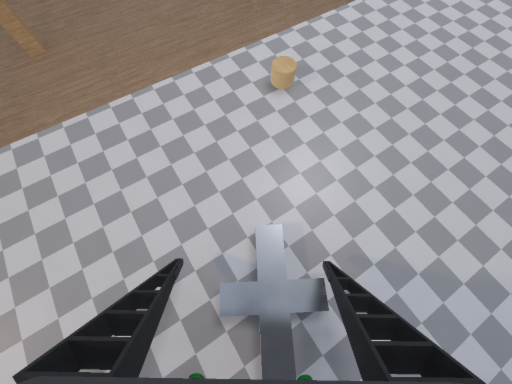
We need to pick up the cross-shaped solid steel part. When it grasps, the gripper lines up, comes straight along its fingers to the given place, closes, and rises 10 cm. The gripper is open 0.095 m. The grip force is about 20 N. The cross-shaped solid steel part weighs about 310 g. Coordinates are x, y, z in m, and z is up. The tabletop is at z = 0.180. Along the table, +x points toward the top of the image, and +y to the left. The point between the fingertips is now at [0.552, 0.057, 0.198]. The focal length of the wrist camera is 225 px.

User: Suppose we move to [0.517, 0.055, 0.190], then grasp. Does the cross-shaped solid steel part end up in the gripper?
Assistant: Yes

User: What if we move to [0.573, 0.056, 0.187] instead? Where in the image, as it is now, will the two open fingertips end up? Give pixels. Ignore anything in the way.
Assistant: [193, 233] and [317, 235]

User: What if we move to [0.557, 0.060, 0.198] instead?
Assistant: [181, 252] and [318, 255]

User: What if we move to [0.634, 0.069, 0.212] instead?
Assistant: [176, 147] and [299, 150]

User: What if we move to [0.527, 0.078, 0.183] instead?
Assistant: [155, 299] and [290, 301]
